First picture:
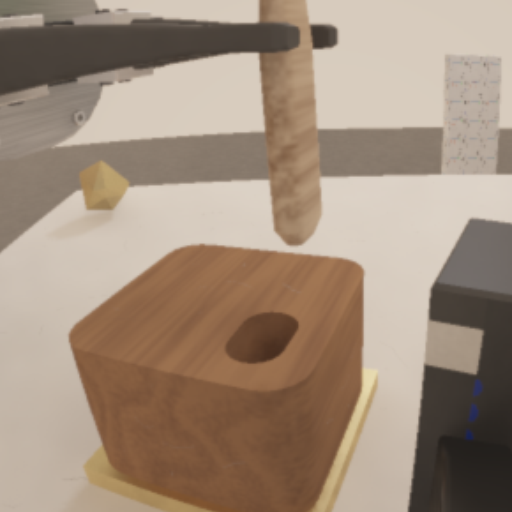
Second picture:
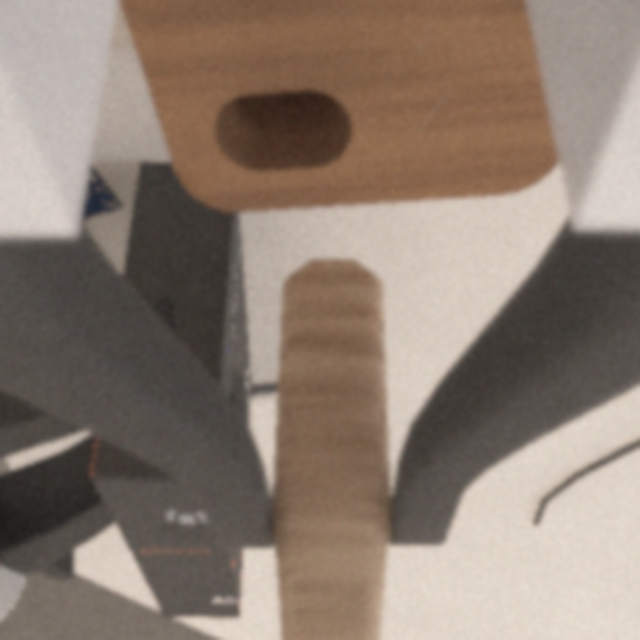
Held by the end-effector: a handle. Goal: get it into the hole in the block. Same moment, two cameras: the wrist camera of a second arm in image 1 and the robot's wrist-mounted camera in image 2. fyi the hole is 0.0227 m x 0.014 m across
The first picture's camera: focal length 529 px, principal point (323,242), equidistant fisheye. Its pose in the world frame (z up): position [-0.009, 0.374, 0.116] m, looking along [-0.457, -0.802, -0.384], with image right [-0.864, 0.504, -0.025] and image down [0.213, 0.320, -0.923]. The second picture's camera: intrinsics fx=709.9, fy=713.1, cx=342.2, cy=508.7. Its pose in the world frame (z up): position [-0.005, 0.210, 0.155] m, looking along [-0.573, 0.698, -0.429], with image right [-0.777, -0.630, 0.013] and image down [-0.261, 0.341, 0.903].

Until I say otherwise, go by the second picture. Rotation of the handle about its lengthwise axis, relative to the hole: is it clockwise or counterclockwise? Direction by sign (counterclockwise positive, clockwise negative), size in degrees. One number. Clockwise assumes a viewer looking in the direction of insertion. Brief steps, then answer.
Across its leading end, its midline runs from (303,269) to (362,269)
Matched to the hole, that would run from (303,271) to (362,267)
So it's rolled about 4° clockwise
=> -4
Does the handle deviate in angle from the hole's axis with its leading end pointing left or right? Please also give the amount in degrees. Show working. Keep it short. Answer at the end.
Leading end at (333,269)
50 mm back along its center line: (331,559)
If it were straight, that would be at (336,564)
The difference has a component of 5.3 px left
At about 7.78 px/mm, that's 5.3 / 7.78 = 0.7 mm
Its back end leans asin(0.7 / 50) = 1° that way, so its leading end points right
=> 1 degree right
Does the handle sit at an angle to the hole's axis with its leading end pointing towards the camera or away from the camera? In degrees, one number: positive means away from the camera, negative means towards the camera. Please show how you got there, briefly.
Leading end at (333,269)
50 mm back along its center line: (331,559)
If it were straight, that would be at (336,564)
The difference has a component of 4.0 px towards the camera
At about 2.86 px/mm, that's 4.0 / 2.86 = 1.4 mm
Its back end leans asin(1.4 / 50) = 2° that way, so its leading end points away from the camera
=> 2
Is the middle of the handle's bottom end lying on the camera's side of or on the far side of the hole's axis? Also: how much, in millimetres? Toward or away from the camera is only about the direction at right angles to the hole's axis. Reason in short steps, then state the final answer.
The second picture: leading end at (333,269), hole at (283,133)
The first picture: leading end at (300,237), hole at (262,335)
Let g be the gap along the axis, d the offset away from the second picture's camera, and s the offset to the right in the second picture
s ≈ 8.3 mm
In the second picture it looks 18.6 mm out along the axis: 0.6 g + 0.8 d - 0.04 s = 18.6
In the first picture it looks 20.8 mm out along the axis: 0.85 g - 0.29 d + 0.45 s = 20.8
Solving: g = 22.4 mm, d = 6.9 mm
=> 6.9 mm to the far side
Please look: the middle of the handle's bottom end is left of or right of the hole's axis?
Right
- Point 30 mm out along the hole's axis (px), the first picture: (252,214)
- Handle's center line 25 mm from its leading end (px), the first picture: (291,126)
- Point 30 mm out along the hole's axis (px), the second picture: (278,272)
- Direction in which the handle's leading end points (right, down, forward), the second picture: [0.00, -0.89, 0.46]
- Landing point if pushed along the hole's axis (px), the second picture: (332,170)
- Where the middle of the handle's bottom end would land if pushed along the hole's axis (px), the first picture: (304,324)
